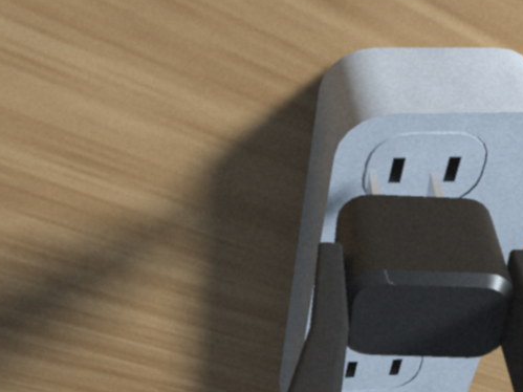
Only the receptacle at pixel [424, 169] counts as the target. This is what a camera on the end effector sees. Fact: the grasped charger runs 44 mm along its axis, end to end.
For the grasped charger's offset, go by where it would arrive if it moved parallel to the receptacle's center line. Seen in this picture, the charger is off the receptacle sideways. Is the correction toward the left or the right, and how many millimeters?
Toward the right, 6 mm
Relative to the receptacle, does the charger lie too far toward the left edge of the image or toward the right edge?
It lies too far toward the left edge.
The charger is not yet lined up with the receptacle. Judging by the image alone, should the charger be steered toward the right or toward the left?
Toward the right
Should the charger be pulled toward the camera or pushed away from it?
pushed
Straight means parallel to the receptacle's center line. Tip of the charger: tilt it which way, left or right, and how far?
3° to the left
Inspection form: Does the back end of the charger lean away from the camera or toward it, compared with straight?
The back end leans 13° toward the camera.
